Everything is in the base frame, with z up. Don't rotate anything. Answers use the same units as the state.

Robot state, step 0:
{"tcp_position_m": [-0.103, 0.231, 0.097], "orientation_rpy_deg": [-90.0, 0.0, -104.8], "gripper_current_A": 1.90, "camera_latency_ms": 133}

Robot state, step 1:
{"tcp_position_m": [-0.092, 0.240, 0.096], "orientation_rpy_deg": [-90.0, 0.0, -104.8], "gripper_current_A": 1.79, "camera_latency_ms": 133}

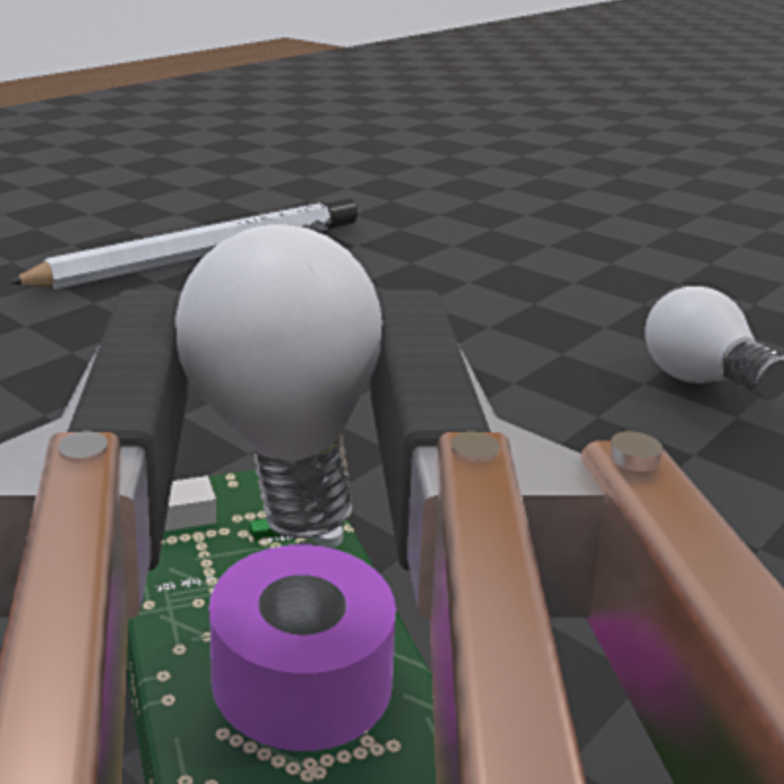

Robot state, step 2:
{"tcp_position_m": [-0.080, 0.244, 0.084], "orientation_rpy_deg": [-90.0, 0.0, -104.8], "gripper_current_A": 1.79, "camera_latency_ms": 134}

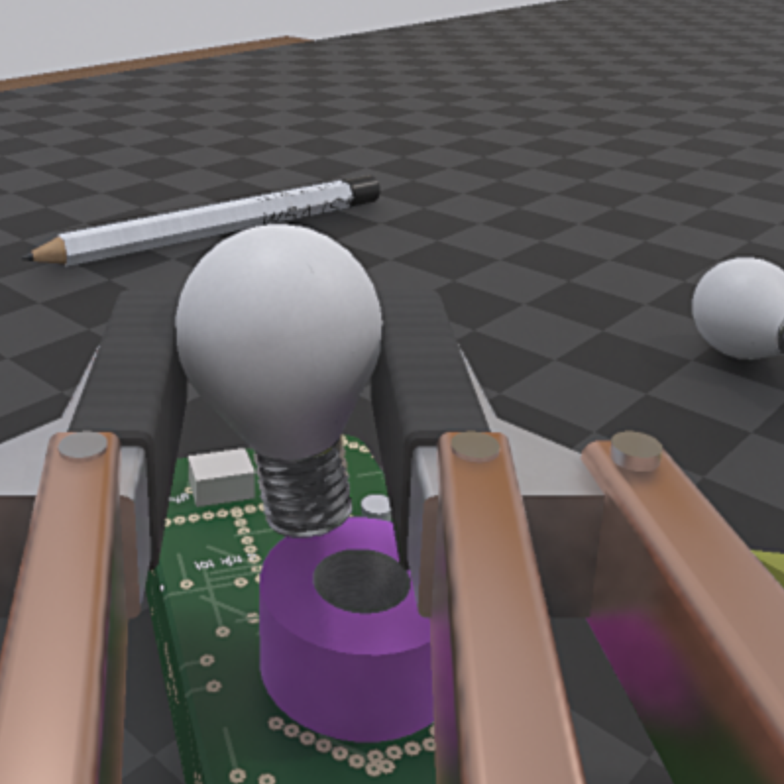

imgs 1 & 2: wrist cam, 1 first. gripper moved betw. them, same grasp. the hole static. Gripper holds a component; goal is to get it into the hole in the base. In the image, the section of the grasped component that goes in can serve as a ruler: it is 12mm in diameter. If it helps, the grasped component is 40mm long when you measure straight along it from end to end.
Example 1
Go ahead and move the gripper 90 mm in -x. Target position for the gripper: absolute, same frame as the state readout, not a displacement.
[-0.170, 0.244, 0.084]
